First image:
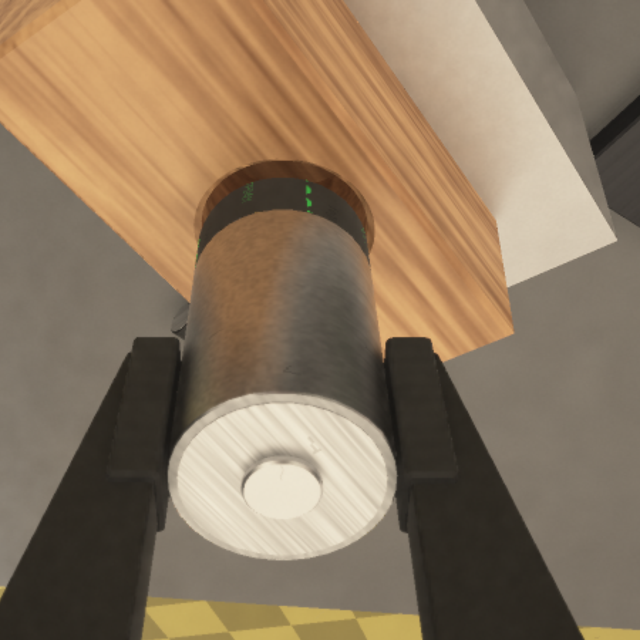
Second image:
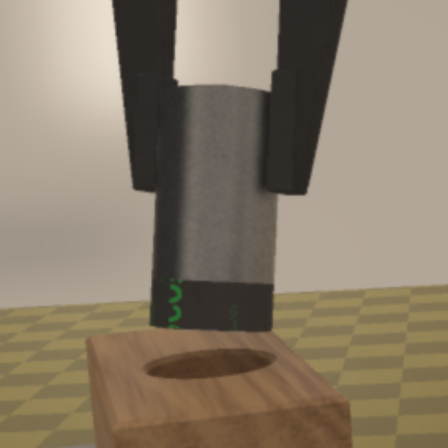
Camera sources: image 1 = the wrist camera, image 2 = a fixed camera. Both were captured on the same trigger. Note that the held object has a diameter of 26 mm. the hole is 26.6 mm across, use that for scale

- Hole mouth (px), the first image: [284, 232]
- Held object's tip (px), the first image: [282, 253]
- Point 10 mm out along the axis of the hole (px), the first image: [281, 275]
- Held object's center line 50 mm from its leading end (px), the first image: [282, 483]
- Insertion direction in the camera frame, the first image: [0.05, -0.73, 0.68]
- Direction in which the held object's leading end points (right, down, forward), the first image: [0.01, -0.59, 0.81]
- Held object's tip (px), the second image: [210, 329]
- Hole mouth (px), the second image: [209, 363]
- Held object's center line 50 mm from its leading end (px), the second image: [221, 93]
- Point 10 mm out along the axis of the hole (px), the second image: [205, 316]
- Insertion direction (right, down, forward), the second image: [0.07, 0.99, 0.15]
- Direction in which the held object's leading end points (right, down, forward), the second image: [-0.04, 1.00, -0.01]
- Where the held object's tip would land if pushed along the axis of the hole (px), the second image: [213, 361]
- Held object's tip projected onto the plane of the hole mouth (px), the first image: [284, 224]

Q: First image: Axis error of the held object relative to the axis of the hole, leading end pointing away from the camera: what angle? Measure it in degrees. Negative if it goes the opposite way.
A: 11

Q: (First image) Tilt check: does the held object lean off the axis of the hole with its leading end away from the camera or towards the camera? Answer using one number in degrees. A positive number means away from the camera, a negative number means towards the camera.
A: 11

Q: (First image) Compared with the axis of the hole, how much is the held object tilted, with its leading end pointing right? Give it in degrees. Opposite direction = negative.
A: -2

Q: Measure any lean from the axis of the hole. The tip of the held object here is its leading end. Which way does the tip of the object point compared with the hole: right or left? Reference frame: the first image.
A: Left

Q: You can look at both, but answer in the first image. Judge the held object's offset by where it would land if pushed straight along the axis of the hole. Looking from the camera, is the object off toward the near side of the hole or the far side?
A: Near side

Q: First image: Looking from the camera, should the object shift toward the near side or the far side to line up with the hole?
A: Far side

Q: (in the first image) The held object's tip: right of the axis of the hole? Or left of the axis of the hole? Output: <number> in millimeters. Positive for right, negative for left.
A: 0.0

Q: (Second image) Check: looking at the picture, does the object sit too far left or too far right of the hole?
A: Too far right

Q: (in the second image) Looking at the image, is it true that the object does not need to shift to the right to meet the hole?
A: Yes
